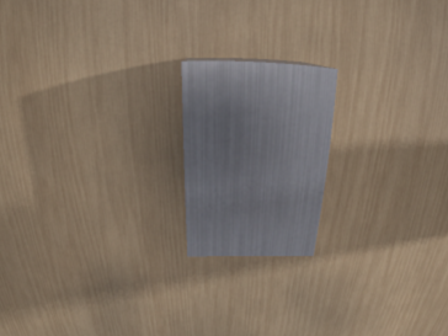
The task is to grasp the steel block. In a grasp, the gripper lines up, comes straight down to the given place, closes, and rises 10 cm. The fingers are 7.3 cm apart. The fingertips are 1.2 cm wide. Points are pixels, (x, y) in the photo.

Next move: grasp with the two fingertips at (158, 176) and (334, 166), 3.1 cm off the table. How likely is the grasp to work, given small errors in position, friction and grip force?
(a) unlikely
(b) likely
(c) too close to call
b
